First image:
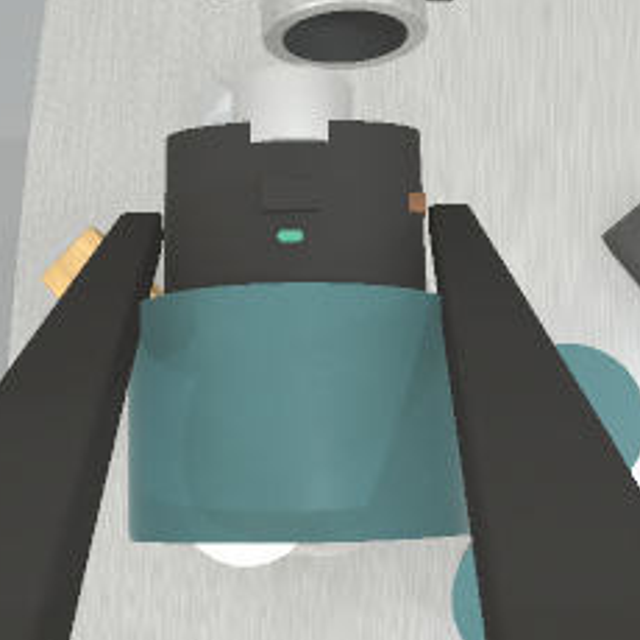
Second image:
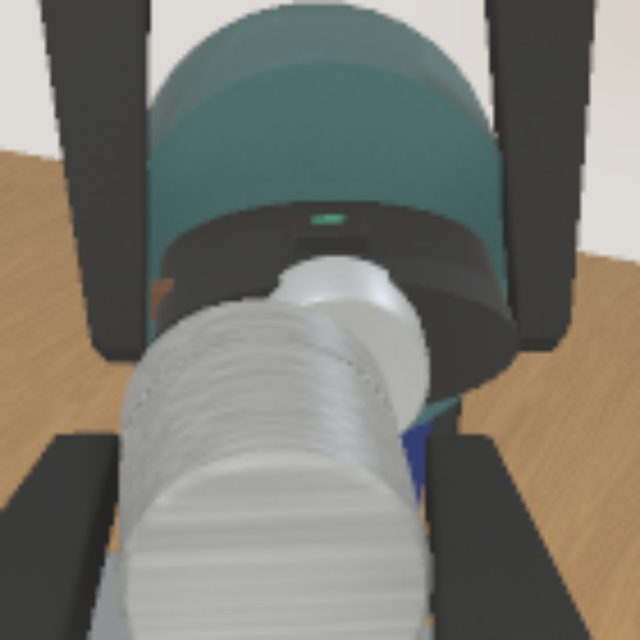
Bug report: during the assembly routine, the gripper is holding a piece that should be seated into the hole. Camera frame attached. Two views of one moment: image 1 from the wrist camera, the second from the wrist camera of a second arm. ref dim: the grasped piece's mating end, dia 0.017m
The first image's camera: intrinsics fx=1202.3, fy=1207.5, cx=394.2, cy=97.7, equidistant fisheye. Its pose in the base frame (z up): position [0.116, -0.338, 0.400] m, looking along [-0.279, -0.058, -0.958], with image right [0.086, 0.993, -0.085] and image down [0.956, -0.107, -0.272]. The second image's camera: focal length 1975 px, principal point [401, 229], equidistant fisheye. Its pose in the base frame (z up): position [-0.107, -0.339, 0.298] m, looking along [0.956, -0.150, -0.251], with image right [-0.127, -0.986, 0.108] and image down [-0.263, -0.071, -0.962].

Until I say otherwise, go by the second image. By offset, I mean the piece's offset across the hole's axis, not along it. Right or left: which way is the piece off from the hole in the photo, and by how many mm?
Right, 8 mm

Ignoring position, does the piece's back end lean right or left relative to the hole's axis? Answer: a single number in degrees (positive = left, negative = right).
-2

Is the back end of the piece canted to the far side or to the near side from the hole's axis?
Far side

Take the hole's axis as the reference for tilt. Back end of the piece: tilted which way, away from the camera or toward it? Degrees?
Away from the camera, 2°

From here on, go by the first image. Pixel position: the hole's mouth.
[345, 37]

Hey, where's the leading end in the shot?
[291, 86]

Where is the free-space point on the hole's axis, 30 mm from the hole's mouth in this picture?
[359, 239]

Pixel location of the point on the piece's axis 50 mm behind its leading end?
[297, 444]

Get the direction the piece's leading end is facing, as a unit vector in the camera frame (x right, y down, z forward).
[-0.04, -0.94, 0.34]

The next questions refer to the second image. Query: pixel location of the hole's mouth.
[256, 423]

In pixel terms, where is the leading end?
[339, 380]

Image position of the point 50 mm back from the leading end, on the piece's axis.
[319, 211]

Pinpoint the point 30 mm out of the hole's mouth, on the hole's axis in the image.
[242, 295]

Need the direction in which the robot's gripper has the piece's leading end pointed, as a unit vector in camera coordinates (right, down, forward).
[0.08, 0.32, -0.94]

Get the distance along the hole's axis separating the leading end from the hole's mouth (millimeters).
7 mm

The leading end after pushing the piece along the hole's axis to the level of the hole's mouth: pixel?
[346, 413]

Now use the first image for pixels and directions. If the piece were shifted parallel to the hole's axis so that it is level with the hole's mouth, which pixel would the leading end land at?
[289, 39]
